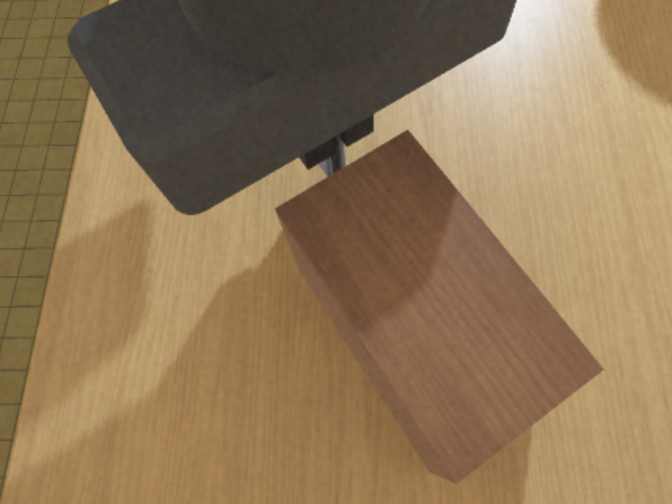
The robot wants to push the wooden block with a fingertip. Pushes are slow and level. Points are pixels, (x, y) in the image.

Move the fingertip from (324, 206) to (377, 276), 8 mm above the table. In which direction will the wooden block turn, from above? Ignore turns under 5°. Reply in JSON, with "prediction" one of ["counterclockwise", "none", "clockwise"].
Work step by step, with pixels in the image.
In the image, it goes mostly down.
The center of mass is at (419, 309). Projected to the push's height, it's at (413, 323).
The push's line passes through the center of mass.
Pushing down, through the center of mass, slides it with almost no turn.
Answer: {"prediction": "none"}
